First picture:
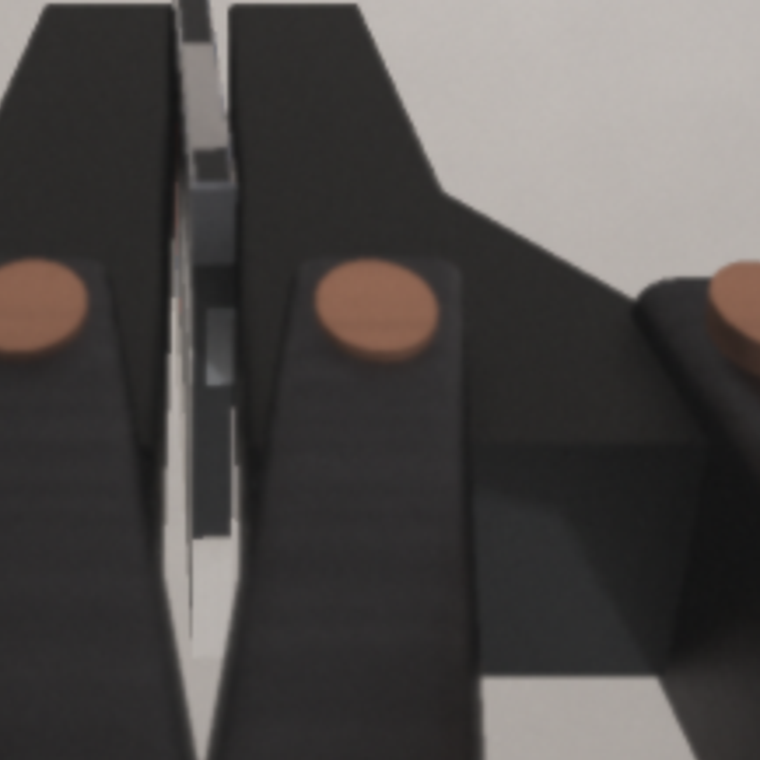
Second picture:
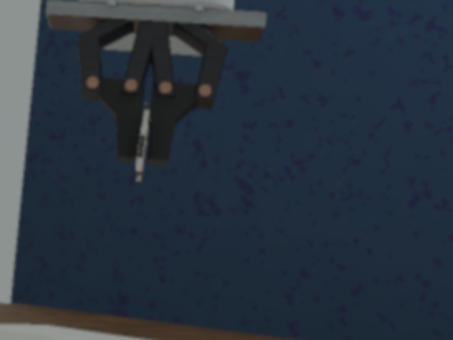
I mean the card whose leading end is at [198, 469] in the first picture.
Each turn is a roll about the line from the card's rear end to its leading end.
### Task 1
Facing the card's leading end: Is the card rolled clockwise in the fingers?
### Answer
yes
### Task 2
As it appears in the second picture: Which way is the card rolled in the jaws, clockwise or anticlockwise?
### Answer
clockwise
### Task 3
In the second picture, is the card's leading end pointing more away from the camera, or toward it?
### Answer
toward
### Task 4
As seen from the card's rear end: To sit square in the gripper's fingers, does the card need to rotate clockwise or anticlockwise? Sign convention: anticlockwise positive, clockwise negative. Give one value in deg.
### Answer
-4
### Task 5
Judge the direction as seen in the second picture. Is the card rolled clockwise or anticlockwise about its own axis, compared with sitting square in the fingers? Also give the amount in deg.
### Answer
clockwise, 4°
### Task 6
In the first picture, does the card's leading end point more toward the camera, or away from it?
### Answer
away
